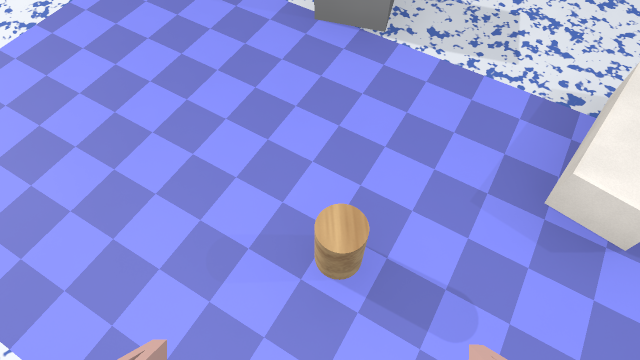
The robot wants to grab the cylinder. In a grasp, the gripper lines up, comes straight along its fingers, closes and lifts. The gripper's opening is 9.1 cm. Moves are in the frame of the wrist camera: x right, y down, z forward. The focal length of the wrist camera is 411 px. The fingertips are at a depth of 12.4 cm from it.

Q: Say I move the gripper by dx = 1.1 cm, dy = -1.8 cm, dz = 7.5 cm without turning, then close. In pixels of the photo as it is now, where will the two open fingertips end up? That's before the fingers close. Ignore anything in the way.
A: (247, 251) and (435, 254)

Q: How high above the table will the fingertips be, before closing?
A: 1.6 cm

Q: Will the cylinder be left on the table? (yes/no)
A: no

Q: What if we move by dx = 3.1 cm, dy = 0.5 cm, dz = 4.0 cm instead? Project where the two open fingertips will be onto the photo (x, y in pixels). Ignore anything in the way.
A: (282, 323) and (510, 327)

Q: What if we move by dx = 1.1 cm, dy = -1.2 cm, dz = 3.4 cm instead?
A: (228, 286) and (465, 290)

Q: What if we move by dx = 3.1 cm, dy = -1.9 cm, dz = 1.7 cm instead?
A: (275, 278) and (542, 282)

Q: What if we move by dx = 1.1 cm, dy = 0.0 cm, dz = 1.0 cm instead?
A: (211, 341) and (489, 346)

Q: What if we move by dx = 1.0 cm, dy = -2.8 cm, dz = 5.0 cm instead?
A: (234, 238) and (449, 242)
